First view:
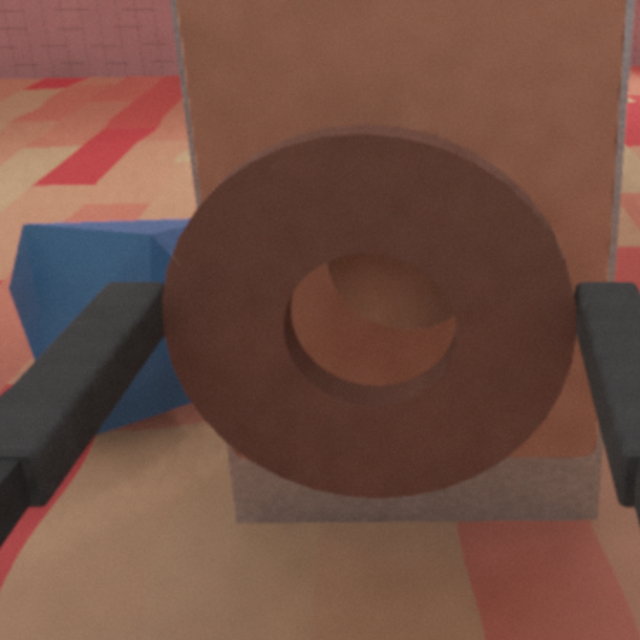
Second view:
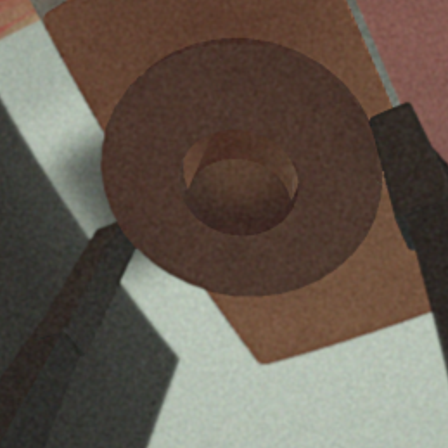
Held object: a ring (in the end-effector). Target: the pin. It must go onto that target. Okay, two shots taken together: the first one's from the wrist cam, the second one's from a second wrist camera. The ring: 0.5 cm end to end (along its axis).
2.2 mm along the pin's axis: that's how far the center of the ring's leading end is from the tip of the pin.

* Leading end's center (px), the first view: (374,314)
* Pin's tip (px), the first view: (407,259)
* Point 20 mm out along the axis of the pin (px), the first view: (397,330)
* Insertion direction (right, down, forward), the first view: [-0.01, -0.34, 0.94]
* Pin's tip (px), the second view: (238,206)
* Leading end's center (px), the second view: (240,174)
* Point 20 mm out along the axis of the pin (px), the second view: (225,261)
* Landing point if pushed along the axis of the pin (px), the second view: (241,169)
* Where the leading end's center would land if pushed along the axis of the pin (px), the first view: (375,307)

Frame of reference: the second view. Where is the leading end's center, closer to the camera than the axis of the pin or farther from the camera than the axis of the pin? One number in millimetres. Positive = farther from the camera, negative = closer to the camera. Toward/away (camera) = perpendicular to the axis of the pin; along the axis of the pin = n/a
-9.1

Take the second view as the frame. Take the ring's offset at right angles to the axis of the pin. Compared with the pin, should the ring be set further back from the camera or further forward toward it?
Further back
